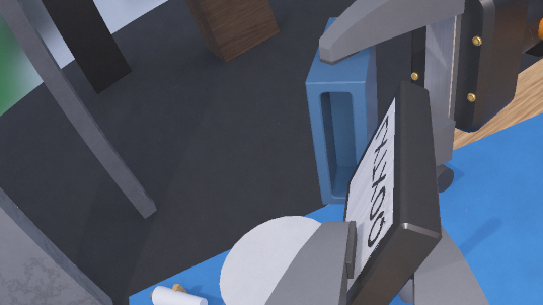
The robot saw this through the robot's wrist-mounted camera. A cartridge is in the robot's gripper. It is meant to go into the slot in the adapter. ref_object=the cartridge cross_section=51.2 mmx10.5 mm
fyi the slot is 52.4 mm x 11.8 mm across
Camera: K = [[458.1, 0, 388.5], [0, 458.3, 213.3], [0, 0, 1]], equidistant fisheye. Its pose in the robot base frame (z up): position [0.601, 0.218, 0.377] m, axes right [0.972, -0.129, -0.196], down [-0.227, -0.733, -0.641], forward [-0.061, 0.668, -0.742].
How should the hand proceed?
Twist the cartridge 24.6° anticlockwise, as seen from its back end. Move the cartridge 16 mm to the left and 15 mm away from the viewer. Then push it straight in.
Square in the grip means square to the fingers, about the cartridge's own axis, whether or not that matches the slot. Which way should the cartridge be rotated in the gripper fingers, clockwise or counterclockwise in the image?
Counterclockwise
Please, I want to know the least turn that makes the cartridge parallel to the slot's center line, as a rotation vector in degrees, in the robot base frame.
[0, 0, 0]
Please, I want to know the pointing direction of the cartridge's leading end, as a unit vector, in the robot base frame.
[0.14, 0.99, -0.08]
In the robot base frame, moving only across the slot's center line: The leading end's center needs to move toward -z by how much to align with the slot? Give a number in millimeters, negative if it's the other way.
+9
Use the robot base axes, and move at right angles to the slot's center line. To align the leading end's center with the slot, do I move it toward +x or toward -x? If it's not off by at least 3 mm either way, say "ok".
-x
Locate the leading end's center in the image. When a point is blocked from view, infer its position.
[385, 139]
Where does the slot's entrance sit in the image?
[340, 149]
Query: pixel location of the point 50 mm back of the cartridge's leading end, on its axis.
[380, 244]
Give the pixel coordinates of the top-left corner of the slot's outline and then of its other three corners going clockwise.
[319, 93], [351, 92], [359, 197], [332, 197]
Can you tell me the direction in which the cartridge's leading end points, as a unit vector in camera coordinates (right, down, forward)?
[0.02, -0.70, 0.71]
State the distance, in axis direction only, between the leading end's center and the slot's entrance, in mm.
11 mm
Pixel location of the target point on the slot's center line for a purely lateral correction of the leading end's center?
[337, 167]
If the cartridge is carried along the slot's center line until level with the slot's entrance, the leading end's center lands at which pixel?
[386, 122]
